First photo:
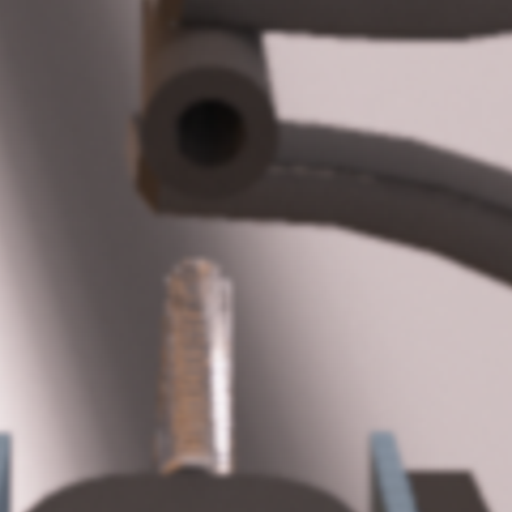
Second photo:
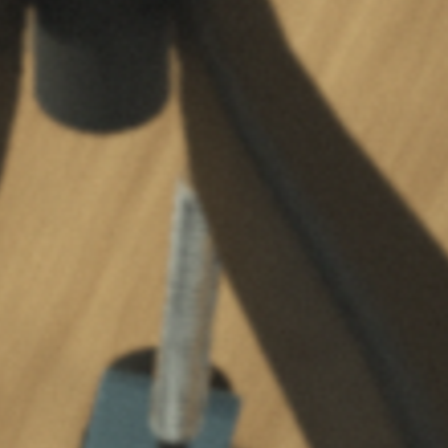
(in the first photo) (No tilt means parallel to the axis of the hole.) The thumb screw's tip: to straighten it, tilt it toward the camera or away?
Toward, by 3°.
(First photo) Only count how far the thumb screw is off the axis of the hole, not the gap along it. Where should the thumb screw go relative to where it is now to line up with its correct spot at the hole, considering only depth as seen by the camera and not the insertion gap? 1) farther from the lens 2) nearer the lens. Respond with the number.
2
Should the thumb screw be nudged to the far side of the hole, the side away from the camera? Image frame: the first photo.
No
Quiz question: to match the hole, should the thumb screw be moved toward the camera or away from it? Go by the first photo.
Toward it
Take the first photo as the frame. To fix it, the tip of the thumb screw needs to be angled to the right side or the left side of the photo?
It needs to be angled to the left side.
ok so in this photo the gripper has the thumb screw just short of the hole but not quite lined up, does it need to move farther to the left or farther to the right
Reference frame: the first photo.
farther to the right
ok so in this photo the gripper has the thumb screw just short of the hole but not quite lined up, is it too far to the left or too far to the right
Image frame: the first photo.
too far to the left
